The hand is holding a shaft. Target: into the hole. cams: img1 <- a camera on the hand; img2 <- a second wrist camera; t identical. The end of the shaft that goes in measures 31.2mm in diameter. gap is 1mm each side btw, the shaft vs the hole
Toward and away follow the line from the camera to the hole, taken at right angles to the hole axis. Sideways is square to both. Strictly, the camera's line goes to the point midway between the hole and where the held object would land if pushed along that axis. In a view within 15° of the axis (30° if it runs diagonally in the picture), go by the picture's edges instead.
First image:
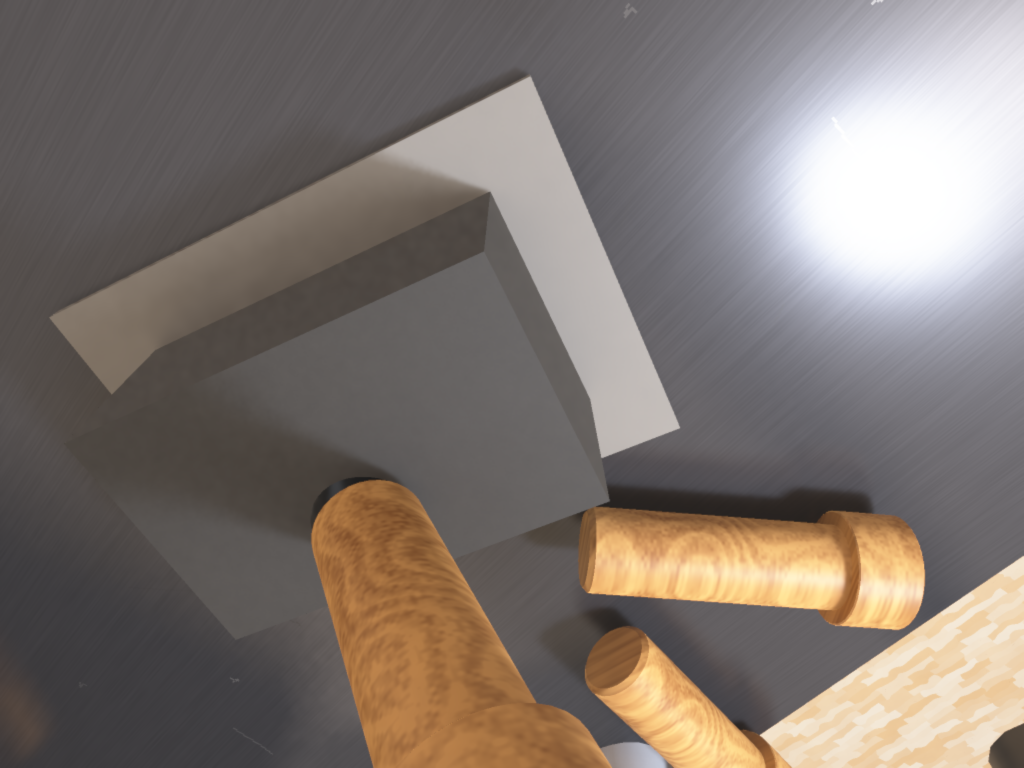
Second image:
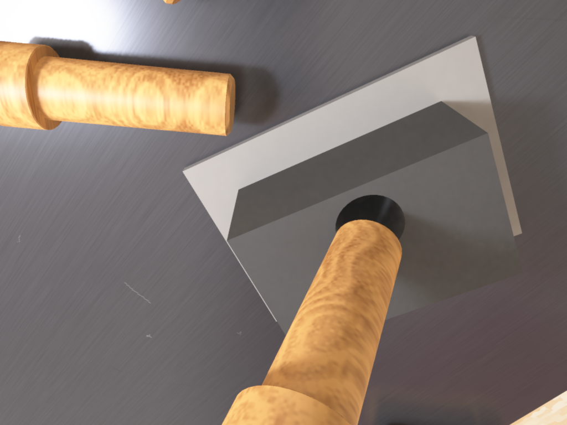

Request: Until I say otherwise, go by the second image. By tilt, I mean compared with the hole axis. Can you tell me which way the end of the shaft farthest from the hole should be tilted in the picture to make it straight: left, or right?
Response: Right
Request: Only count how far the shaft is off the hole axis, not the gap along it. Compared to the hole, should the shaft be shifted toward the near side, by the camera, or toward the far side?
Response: Toward the near side, 4.3 mm.
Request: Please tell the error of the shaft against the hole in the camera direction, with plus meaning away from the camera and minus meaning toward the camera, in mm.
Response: +4.3 mm
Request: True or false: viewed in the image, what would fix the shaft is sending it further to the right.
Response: True
